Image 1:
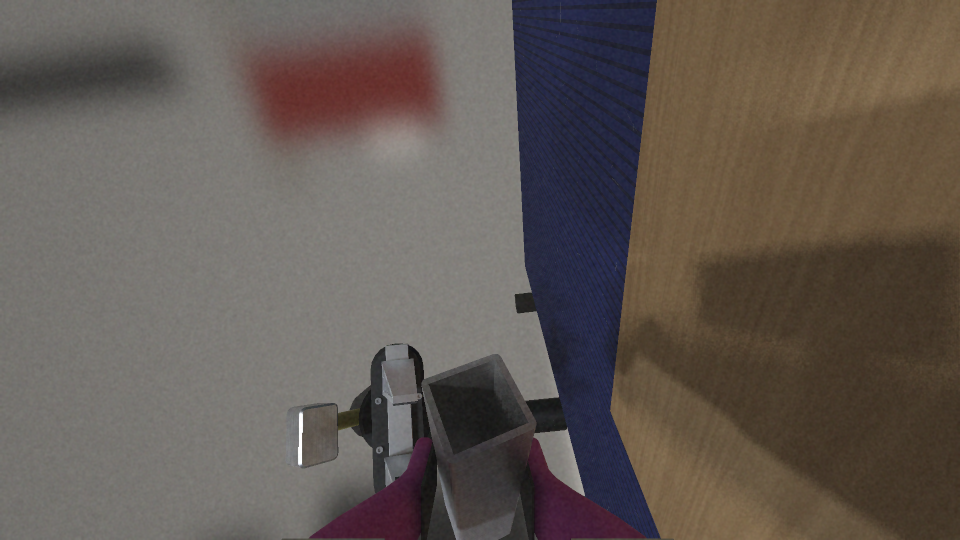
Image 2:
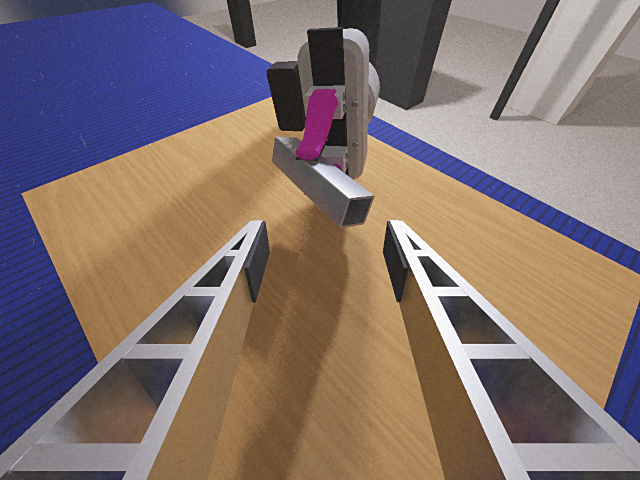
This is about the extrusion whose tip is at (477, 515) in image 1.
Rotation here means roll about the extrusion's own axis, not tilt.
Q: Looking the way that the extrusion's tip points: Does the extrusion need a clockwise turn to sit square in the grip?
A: Yes
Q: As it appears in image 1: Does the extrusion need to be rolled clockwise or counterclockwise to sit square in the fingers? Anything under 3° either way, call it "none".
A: Clockwise
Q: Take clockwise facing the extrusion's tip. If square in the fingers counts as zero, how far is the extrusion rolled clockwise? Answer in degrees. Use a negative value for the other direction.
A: +23
